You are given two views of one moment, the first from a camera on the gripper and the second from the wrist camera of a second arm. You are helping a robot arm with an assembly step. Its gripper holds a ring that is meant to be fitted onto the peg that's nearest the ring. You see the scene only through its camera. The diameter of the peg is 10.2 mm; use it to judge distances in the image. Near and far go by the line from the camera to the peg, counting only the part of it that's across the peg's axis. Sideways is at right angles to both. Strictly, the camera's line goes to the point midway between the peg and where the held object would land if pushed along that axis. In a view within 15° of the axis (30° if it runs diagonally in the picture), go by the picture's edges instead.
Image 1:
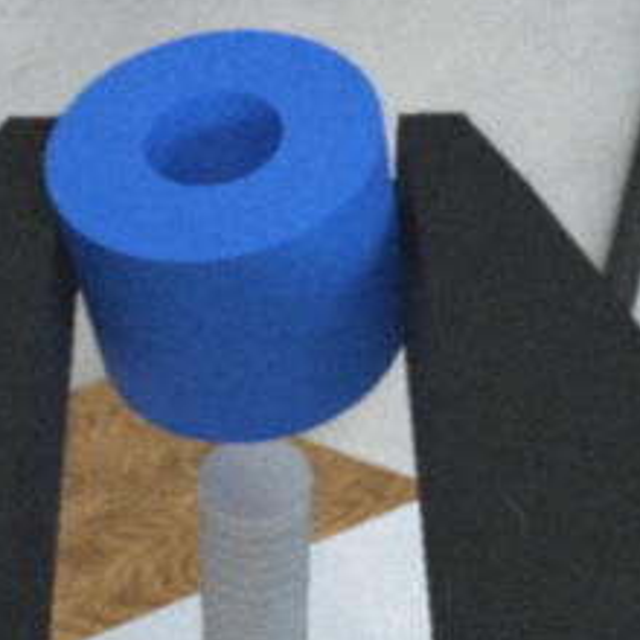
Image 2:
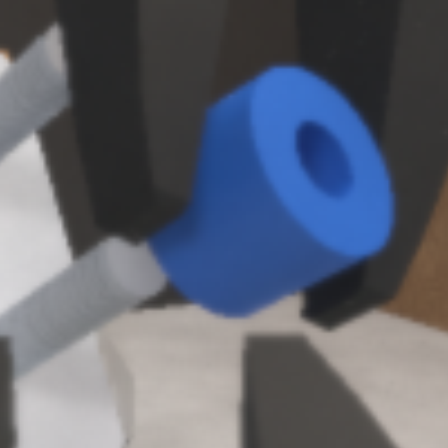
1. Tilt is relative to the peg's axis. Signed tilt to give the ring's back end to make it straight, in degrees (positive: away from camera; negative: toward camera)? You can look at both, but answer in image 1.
+6°
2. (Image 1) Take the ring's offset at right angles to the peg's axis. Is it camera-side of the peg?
No.
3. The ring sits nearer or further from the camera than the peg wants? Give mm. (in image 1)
Further, 1.7 mm.
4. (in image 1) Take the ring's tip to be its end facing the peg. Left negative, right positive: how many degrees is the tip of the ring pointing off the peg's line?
8°
